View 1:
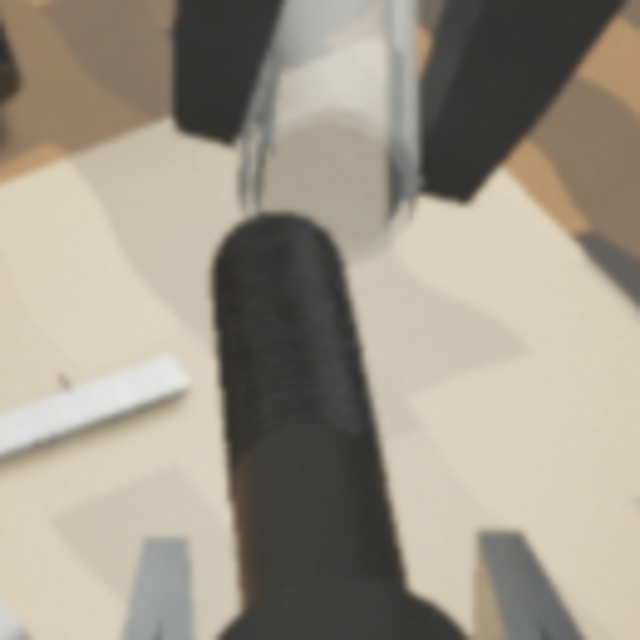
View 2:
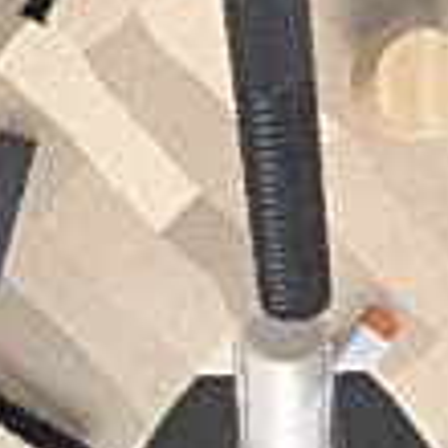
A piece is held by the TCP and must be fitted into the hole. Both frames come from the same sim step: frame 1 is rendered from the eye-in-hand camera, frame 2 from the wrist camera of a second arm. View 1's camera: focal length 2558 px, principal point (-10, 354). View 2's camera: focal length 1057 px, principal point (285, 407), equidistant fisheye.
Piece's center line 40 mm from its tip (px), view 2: (273, 71)
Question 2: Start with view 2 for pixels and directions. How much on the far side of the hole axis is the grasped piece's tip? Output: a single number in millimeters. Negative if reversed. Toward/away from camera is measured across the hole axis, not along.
8.3
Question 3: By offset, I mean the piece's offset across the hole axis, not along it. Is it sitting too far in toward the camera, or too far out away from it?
Too far out away from it
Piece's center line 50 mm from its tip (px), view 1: (320, 565)
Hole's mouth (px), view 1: (327, 189)
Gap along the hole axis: 1.1 mm
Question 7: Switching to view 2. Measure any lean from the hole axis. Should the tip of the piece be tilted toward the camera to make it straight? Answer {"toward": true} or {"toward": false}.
{"toward": true}
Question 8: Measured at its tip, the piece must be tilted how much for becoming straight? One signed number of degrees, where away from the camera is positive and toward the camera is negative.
-6.2°
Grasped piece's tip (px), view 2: (295, 300)
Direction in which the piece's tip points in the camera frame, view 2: [0.08, 0.72, 0.68]
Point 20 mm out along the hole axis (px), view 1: (322, 306)
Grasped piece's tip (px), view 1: (276, 270)
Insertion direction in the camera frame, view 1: [0.13, -0.51, 0.85]
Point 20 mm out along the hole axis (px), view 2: (280, 218)
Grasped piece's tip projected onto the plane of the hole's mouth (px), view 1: (276, 264)
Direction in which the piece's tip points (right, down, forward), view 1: [0.04, -0.44, 0.90]
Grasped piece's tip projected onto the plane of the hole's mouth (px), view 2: (295, 306)
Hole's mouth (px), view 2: (282, 335)
